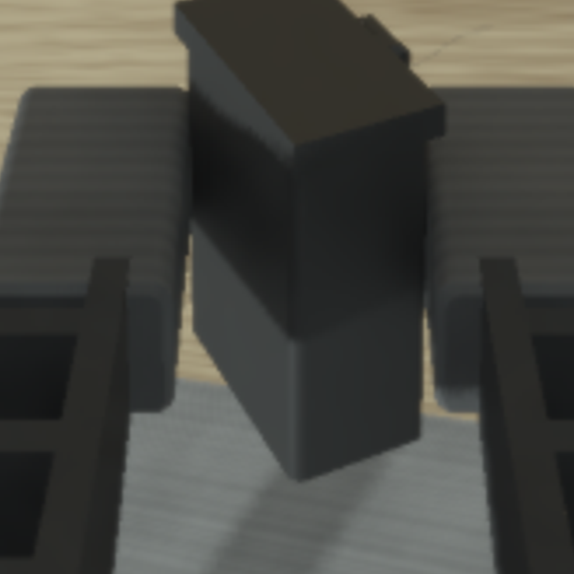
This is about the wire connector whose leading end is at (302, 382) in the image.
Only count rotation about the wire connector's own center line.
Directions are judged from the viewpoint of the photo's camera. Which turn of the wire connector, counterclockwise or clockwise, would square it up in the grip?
Clockwise

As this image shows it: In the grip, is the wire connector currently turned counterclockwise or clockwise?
Counterclockwise

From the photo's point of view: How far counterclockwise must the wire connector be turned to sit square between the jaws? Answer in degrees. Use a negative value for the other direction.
-26

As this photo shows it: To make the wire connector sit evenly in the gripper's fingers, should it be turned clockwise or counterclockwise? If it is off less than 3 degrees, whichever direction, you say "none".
Clockwise
